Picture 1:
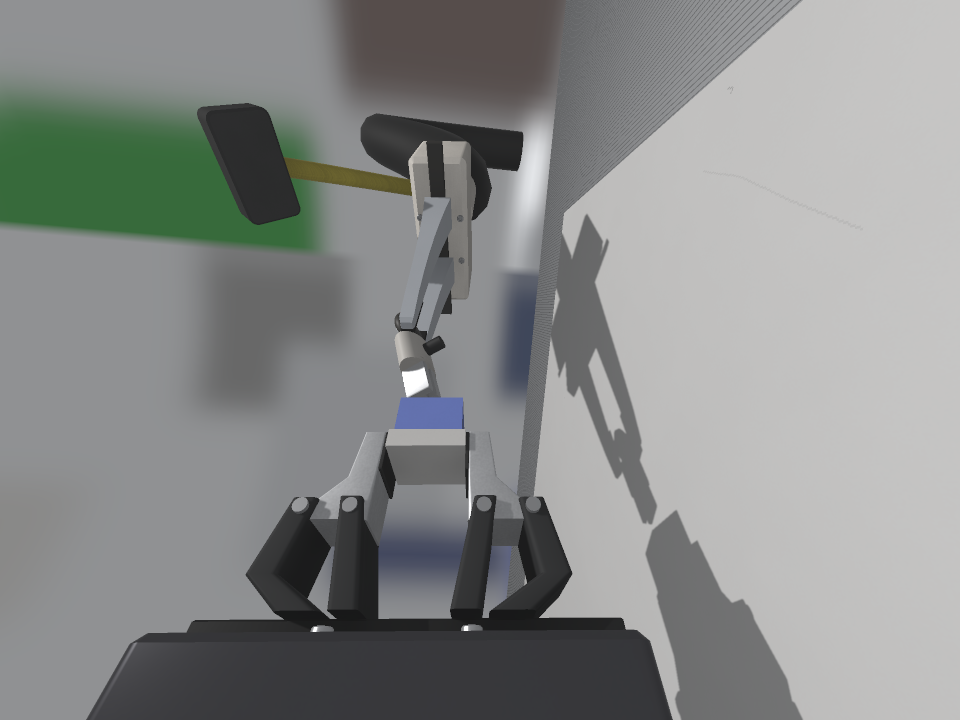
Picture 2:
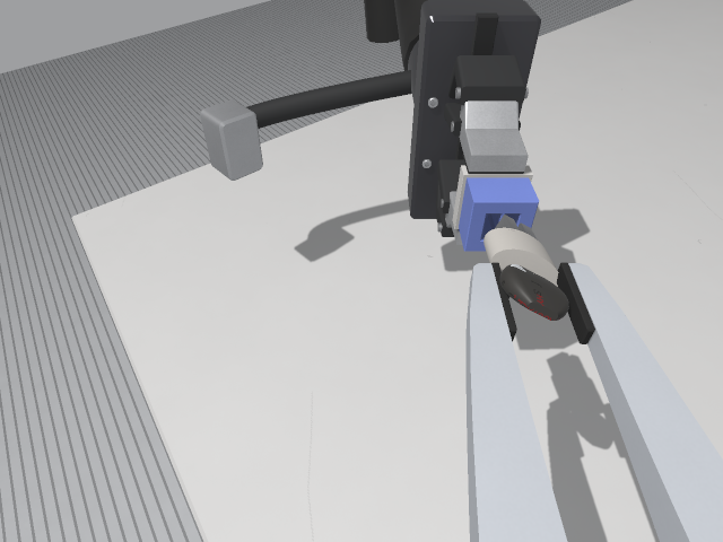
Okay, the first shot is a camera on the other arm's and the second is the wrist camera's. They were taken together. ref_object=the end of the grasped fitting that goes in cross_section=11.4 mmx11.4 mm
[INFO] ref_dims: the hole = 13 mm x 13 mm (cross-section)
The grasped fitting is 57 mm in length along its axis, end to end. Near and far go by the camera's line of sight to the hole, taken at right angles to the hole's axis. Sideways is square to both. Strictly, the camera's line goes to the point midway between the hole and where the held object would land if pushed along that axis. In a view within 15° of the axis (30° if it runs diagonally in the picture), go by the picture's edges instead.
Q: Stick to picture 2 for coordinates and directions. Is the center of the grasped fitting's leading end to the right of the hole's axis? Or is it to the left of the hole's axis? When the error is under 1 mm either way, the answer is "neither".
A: right

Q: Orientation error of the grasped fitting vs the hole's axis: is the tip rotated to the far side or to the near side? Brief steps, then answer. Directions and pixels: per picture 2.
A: Tip at (508, 233)
50 mm back along its center line: (537, 299)
If it were straight, that would be at (544, 336)
The difference has a component of 31.8 px to the near side
At about 2.17 px/mm, that's 31.8 / 2.17 = 14.7 mm
Its rear end leans asin(14.7 / 50) = 17° that way, so its tip points to the far side
Final answer: far side

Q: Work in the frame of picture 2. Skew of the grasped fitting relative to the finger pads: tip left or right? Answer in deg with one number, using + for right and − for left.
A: 6

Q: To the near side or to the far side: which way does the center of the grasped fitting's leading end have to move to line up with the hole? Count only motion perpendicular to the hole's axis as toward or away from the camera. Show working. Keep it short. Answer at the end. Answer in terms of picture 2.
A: Picture 2: tip at (508, 233), hole at (500, 227)
Picture 1: tip at (424, 397), hole at (434, 416)
Let g be the gap along the axis, d the offset away from picture 2's camera, and s the offset to the right in picture 2
s ≈ 2.3 mm
In picture 2 it looks 2.9 mm out along the axis: 0.65 g + 0.76 d - 0.01 s = 2.9
In picture 1 it looks 7.7 mm out along the axis: 0.79 g - 0.17 d - 0.59 s = 7.7
Solving: g = 10.4 mm, d = -5.0 mm
Final answer: far side

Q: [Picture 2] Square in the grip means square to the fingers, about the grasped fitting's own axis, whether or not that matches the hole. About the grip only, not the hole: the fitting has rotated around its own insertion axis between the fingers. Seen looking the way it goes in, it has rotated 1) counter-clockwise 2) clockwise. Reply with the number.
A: 2

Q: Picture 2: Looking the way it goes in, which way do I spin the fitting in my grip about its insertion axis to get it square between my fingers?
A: Counterclockwise

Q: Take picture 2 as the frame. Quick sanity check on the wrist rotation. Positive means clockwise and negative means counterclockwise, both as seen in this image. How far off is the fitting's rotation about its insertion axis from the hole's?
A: 25°

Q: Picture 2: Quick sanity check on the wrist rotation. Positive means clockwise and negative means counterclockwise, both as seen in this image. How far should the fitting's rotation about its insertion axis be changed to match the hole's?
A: -25°

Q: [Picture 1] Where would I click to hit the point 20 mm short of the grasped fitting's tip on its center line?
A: (416, 365)

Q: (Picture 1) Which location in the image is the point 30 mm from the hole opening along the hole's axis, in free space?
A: (440, 367)

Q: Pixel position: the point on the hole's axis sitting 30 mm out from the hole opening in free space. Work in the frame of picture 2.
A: (517, 280)

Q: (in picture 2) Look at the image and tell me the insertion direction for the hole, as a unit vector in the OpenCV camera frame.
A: [0.00, -0.68, 0.73]

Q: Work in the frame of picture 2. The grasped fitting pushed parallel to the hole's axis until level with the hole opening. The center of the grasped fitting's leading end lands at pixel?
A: (502, 216)

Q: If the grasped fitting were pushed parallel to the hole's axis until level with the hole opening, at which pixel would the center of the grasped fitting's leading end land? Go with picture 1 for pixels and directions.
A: (421, 416)
